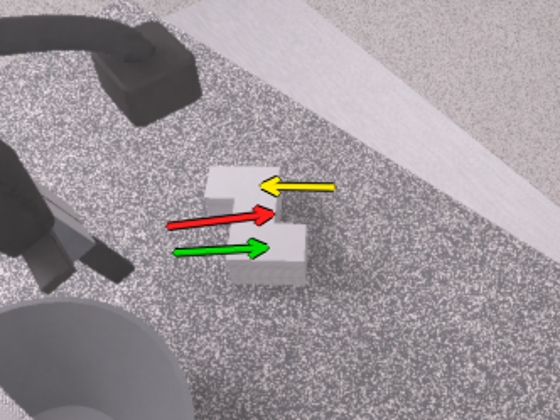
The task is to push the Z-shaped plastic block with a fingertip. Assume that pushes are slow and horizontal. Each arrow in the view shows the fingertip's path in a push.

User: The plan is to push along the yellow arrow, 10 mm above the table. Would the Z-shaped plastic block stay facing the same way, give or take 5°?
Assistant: No.
